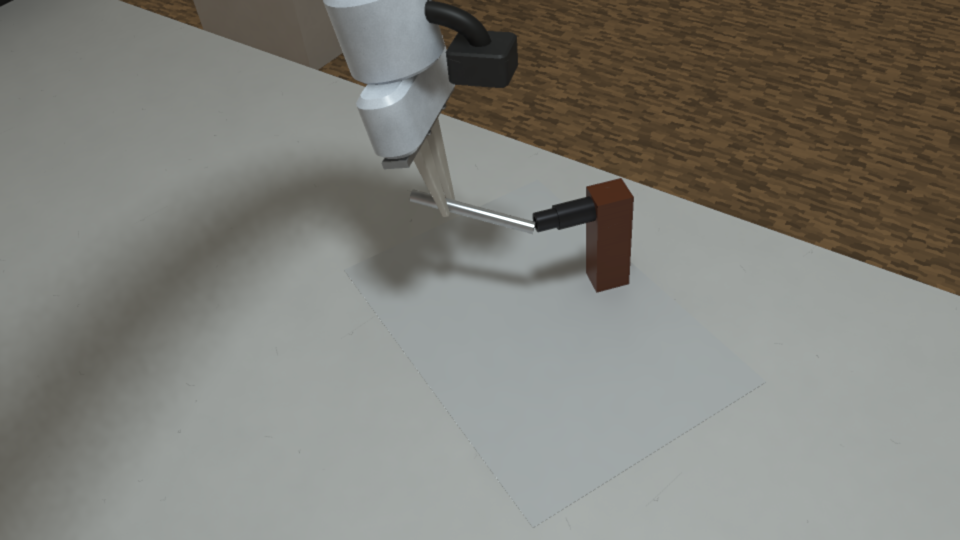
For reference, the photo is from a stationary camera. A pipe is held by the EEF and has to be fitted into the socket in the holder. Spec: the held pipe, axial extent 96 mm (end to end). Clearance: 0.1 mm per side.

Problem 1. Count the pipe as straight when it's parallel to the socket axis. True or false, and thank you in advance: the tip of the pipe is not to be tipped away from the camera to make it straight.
False
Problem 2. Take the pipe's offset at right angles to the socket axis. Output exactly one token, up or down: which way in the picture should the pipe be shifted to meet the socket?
up
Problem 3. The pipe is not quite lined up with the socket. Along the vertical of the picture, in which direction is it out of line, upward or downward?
Downward
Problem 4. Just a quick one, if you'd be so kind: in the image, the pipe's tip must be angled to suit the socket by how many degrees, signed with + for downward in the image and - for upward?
-29°
